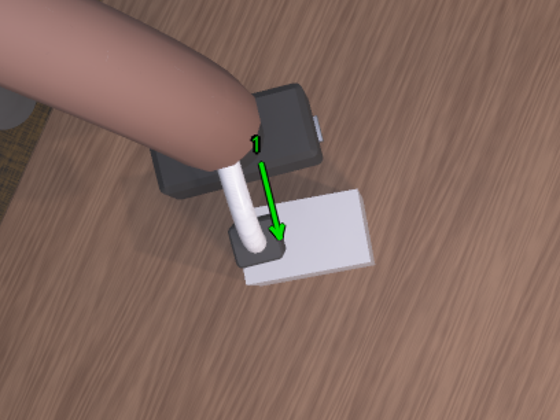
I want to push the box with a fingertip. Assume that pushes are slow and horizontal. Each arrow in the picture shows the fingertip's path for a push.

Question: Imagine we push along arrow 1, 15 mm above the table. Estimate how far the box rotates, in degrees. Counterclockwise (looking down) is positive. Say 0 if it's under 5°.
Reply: 16
